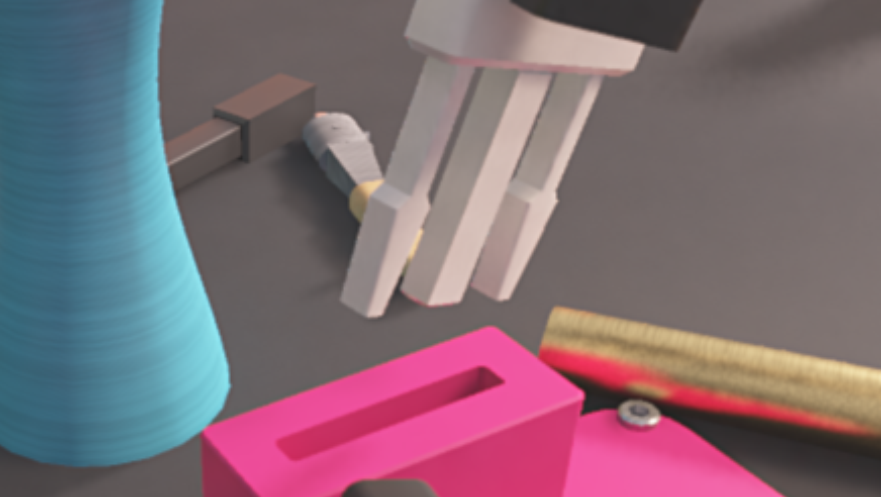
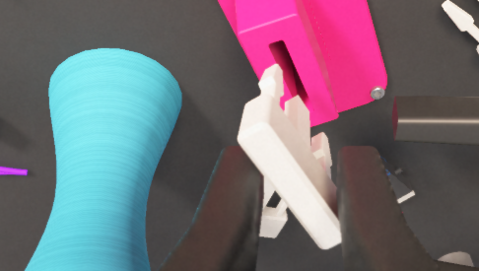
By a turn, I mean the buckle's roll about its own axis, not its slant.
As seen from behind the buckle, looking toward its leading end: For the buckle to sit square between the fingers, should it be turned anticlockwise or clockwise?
Clockwise
